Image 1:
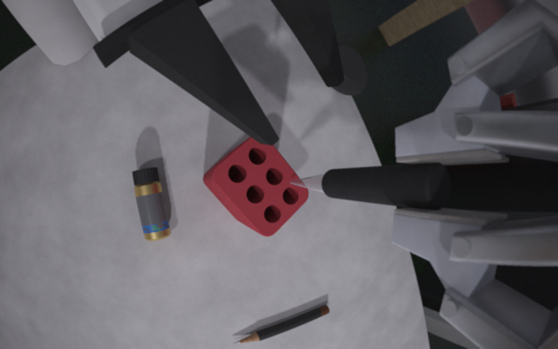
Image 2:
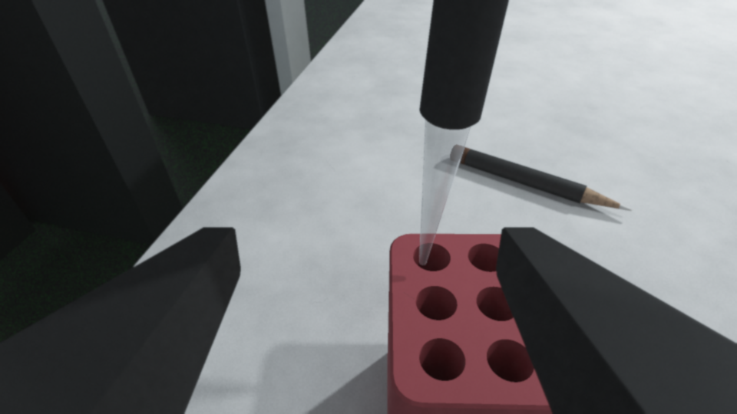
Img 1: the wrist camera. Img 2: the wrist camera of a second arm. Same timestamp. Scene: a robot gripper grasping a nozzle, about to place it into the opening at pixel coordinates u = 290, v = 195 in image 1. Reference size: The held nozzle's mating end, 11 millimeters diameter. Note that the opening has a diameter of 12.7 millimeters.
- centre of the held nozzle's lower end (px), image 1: (291, 182)
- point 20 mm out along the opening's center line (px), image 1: (304, 196)
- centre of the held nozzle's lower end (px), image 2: (422, 262)
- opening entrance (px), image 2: (431, 256)
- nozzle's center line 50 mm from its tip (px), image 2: (448, 122)
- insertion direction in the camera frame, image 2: [0.02, 0.74, 0.67]
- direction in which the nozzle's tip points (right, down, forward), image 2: [-0.03, 0.74, 0.68]
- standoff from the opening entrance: 8 mm
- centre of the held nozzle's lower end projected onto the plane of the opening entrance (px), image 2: (421, 278)
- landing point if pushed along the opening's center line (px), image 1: (286, 182)

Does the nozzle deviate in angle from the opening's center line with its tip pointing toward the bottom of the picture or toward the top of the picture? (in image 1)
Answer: up

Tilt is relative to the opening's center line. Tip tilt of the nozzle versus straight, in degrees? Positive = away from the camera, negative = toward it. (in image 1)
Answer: +2°

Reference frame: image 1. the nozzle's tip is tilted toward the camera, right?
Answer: no

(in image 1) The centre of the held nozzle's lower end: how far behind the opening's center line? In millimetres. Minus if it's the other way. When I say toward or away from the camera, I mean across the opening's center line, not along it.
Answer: -3

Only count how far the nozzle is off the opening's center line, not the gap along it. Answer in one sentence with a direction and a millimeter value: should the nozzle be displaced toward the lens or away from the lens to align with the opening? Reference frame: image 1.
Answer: It should be displaced 3 mm away from the lens.
